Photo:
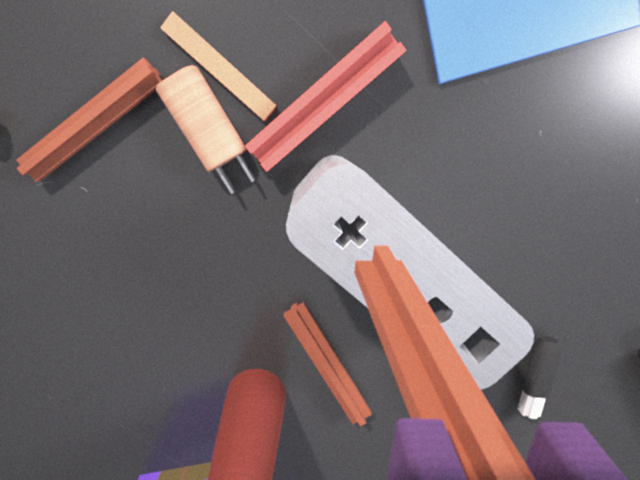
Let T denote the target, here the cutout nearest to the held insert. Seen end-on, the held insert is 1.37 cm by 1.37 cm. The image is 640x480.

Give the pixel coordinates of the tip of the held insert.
(377, 266)

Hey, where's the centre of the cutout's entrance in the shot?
(350, 232)

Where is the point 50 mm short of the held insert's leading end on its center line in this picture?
(449, 410)

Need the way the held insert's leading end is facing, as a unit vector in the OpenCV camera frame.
[-0.14, -0.47, 0.87]

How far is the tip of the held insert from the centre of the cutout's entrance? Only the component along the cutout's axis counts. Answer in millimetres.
Can't tell exactly when looking along the axis: probably 36 to 53 mm. A look from the side would help.

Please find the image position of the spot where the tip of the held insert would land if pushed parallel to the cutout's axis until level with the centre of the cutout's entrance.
(358, 230)

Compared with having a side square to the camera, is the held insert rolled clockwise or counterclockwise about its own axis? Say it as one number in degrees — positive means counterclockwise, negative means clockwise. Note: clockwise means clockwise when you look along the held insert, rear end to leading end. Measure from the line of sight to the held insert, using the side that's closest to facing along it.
-30

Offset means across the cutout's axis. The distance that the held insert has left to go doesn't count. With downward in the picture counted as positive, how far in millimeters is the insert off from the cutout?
-0.7 mm

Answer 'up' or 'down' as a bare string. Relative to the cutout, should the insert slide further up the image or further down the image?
down

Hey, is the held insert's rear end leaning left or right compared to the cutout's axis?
Right

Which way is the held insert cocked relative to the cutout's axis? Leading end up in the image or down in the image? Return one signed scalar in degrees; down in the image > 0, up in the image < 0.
-14
